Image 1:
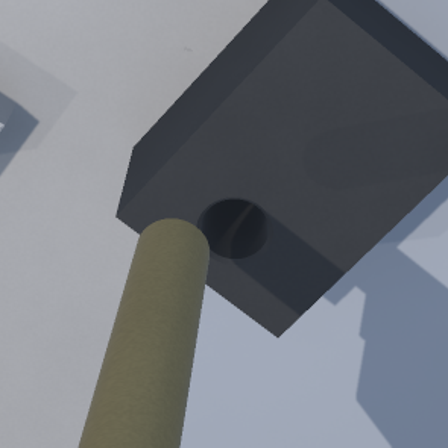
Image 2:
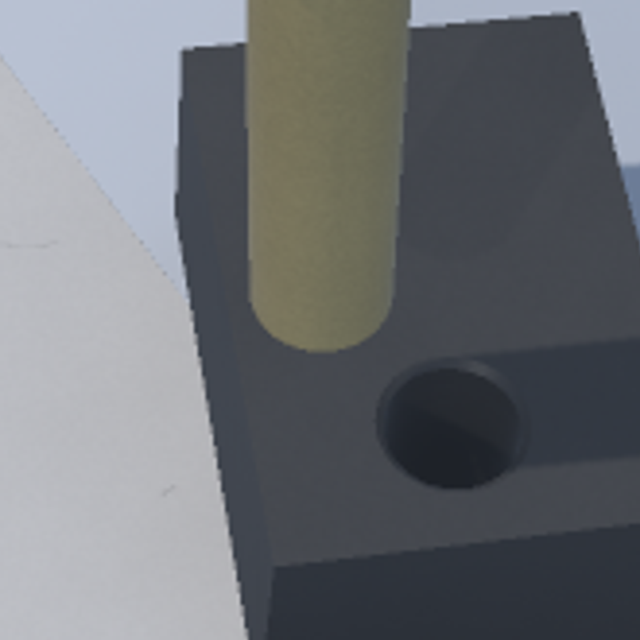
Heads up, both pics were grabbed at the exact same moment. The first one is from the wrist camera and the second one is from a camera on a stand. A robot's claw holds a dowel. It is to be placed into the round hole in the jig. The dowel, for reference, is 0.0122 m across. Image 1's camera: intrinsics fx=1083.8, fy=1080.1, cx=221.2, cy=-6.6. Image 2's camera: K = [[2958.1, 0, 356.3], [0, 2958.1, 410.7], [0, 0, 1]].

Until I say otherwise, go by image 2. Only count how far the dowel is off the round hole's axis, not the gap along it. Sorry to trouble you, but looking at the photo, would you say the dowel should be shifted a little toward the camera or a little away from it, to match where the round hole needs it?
away
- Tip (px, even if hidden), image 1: (173, 249)
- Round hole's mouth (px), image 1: (234, 231)
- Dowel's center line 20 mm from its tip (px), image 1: (158, 316)
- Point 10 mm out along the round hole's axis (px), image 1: (233, 260)
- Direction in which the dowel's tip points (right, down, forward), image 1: [0.07, -0.27, 0.96]
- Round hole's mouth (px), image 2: (453, 424)
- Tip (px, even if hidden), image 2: (321, 296)
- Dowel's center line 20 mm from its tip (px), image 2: (324, 160)
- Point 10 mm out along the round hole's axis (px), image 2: (465, 368)
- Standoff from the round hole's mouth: 22.6 mm
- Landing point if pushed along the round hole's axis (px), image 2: (305, 428)
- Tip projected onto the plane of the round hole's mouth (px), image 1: (183, 183)
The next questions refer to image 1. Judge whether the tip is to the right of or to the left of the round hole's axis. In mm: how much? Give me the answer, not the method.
10.4 mm left
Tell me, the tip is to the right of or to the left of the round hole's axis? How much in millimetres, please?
10.4 mm left
